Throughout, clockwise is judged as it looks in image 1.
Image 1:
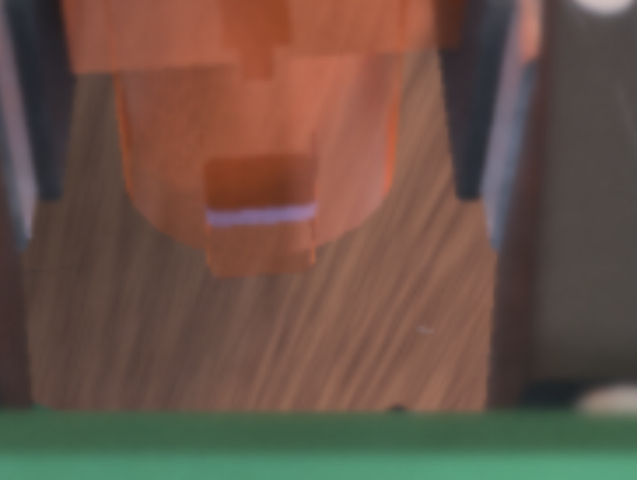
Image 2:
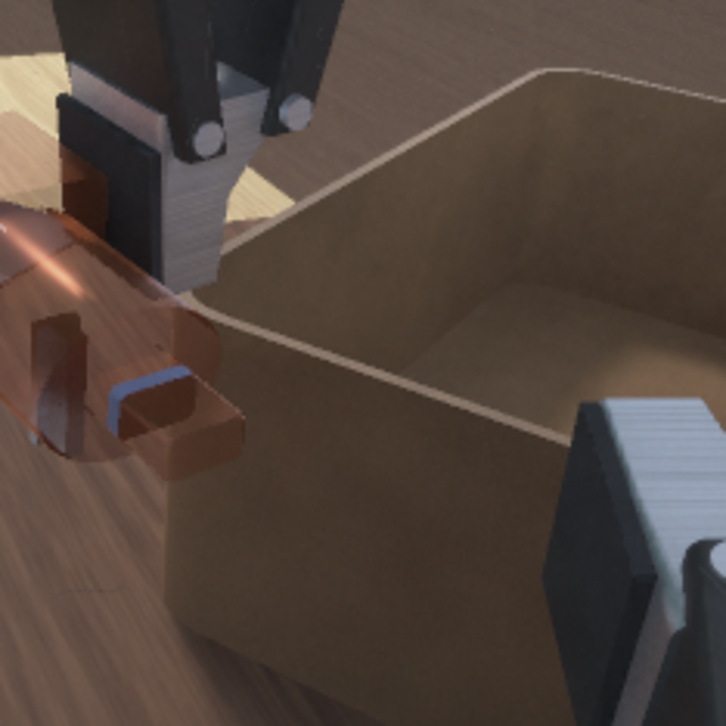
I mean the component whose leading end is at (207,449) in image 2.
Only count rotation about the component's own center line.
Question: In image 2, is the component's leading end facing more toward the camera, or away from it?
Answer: Toward

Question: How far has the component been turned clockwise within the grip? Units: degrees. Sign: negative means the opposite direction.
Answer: -5
